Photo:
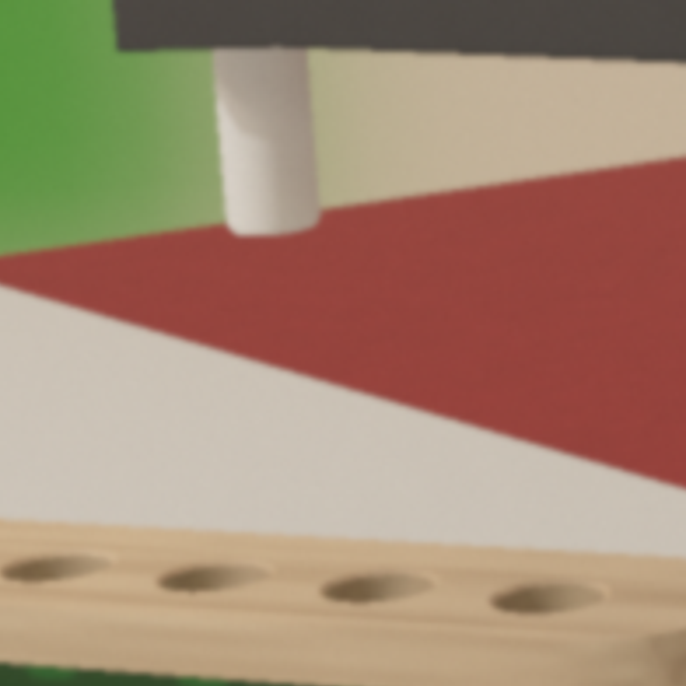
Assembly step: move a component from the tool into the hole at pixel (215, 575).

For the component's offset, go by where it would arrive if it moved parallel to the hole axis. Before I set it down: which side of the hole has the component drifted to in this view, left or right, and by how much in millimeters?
Right, 8.7 millimeters
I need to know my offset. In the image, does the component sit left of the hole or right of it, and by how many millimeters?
Right of it, 8.7 mm
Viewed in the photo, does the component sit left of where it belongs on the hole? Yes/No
No
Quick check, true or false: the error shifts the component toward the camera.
True
